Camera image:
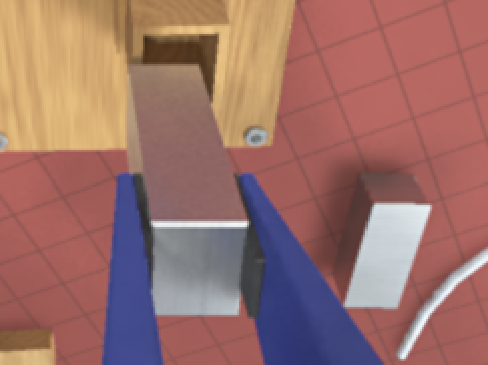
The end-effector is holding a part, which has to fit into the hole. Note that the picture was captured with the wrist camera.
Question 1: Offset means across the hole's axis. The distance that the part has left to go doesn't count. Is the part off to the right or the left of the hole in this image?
The left

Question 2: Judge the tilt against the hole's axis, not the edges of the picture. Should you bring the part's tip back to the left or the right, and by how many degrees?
The right, 2.2°

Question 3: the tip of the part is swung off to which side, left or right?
left

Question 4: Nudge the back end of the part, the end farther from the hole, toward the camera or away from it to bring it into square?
Away from it

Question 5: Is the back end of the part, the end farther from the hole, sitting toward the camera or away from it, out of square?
Toward the camera

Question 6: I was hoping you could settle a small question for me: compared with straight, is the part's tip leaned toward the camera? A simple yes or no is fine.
No
